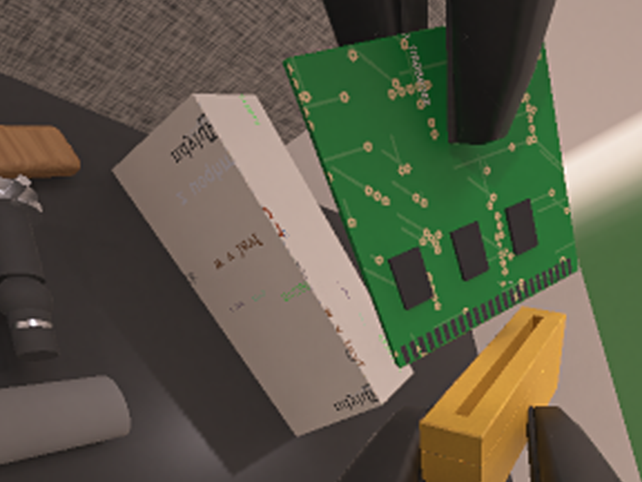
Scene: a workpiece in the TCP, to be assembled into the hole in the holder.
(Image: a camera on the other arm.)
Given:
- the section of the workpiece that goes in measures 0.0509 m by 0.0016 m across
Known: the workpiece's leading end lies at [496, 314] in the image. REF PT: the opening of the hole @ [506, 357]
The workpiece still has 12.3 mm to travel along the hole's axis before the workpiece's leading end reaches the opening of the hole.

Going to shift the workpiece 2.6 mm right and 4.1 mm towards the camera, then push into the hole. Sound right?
No. That move goes the wrong way. Tilt the workpiece's tail end 16° right and 2° towards the camera, pivoting on its leading end. Twist it 28° counterclockwise, as seen from its tail end. Move the workpiece 2.6 mm right and 4.1 mm away from the camera. Then slide it straight in.

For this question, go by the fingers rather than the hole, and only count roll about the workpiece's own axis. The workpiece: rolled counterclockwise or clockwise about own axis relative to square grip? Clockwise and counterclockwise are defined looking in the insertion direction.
Clockwise

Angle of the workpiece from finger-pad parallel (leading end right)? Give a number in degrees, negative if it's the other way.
16

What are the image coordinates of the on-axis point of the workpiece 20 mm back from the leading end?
[472, 217]

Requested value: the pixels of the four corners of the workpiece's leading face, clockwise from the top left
[399, 366], [572, 271], [577, 271], [403, 367]

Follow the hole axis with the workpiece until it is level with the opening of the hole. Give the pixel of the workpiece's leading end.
[494, 365]

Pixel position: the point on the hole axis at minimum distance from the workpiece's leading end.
[508, 307]
